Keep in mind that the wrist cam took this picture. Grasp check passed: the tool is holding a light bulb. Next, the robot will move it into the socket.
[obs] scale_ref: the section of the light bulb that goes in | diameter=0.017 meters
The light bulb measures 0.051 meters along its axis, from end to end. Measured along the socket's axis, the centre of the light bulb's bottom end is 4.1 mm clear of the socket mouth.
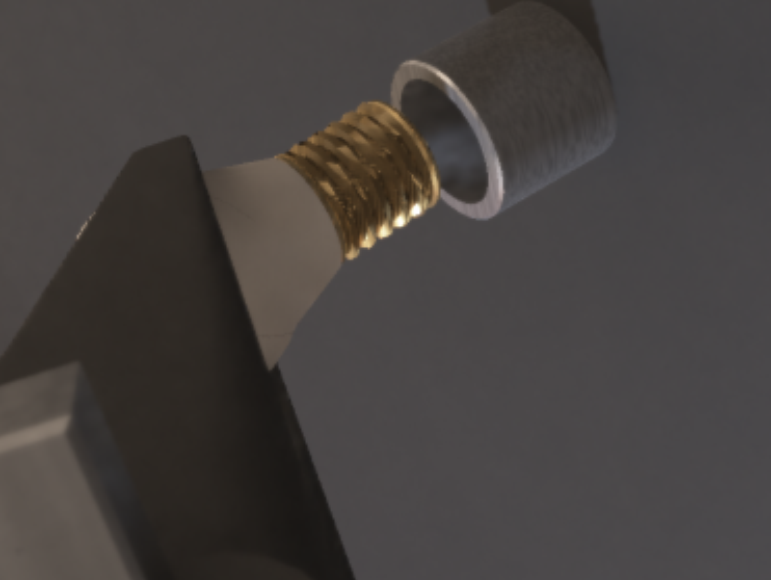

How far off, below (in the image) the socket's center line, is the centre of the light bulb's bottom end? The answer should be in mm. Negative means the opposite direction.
-1.4
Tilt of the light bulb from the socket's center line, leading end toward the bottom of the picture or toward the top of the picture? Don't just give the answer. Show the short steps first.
Leading end at (403, 152)
20 mm back along its center line: (283, 226)
If it were straight, that would be at (279, 220)
The difference has a component of 7.3 px toward the bottom of the picture
At about 7.76 px/mm, that's 7.3 / 7.76 = 0.9 mm
Its back end leans asin(0.9 / 20) = 3° that way, so its leading end points toward the top of the picture
Answer: up
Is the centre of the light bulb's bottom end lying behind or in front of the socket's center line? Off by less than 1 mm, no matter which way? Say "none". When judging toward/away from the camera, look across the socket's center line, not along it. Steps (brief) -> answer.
Leading end at (403, 152), socket at (443, 141)
Gap along the axis ≈ 4.1 mm
Pushed straight in, it lands at (427, 138)
Its miss has a component of 11.7 px away from the viewer
Scale that way ≈ 3.28 px/mm
Offset = 11.7 / 3.28 = 3.6 mm
Answer: behind
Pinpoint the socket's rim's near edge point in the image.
(471, 126)
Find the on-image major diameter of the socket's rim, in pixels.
140
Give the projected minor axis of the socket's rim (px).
61
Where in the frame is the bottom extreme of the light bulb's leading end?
(434, 201)
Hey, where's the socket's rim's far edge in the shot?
(417, 156)
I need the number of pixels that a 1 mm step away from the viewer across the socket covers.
3.3
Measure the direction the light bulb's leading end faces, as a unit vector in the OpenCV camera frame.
[0.82, -0.47, 0.32]
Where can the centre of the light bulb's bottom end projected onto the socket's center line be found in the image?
(418, 155)
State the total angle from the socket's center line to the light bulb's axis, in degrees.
3
